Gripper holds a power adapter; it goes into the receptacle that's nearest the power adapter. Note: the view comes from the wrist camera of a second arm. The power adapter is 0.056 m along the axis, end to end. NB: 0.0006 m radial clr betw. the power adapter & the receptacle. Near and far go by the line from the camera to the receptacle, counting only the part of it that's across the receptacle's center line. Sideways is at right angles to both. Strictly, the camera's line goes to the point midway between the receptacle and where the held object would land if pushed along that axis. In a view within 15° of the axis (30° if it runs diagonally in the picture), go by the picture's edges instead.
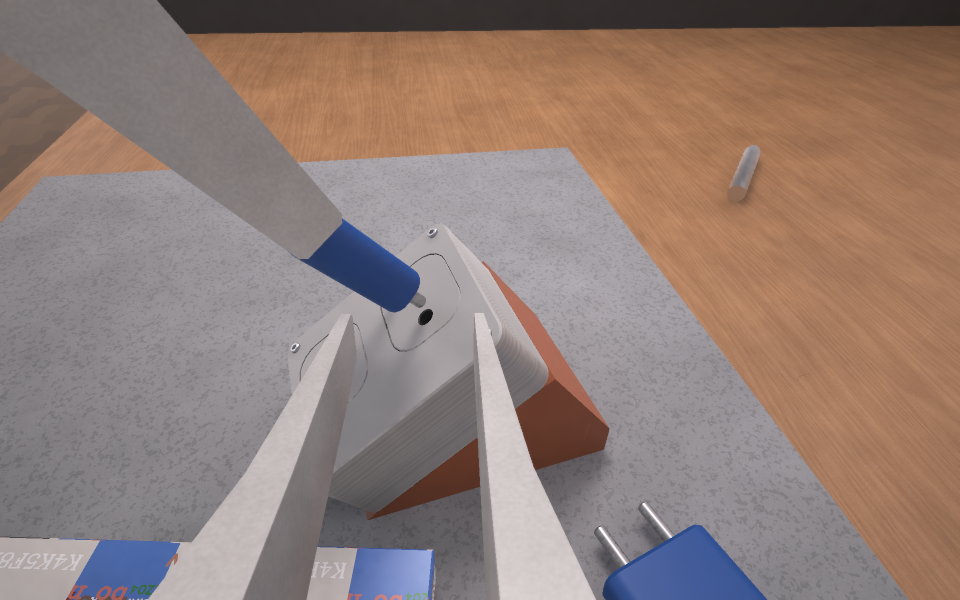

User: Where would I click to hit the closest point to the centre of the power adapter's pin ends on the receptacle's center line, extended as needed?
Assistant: (406, 290)
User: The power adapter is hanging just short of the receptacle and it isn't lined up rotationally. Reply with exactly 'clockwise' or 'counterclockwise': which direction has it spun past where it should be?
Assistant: counterclockwise
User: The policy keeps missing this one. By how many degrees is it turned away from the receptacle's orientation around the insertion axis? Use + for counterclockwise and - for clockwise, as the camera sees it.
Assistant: 19°
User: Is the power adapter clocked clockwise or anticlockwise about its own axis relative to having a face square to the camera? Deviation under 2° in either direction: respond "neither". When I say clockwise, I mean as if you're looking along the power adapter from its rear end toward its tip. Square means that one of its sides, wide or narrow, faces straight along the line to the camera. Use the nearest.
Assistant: clockwise
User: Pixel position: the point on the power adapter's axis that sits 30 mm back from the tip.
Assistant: (346, 251)
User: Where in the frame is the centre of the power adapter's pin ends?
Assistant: (404, 289)
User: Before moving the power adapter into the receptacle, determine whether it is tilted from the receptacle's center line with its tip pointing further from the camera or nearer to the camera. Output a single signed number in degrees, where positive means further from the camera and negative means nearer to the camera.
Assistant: +12
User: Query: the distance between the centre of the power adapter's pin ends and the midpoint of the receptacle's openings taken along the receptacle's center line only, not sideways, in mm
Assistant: 6.6 mm
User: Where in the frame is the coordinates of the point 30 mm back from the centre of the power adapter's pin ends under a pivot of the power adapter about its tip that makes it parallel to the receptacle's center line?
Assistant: (341, 238)
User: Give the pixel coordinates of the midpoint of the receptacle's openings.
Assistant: (418, 300)
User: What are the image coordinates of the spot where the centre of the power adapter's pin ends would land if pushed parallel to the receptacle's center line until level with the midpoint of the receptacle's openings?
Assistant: (416, 299)
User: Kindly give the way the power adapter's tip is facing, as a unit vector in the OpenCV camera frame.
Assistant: [0.46, 0.36, 0.81]
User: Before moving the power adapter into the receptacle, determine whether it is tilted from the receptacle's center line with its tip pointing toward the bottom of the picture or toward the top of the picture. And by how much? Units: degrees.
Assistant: up, 4°
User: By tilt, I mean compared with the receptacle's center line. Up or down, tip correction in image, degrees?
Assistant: Down 4°
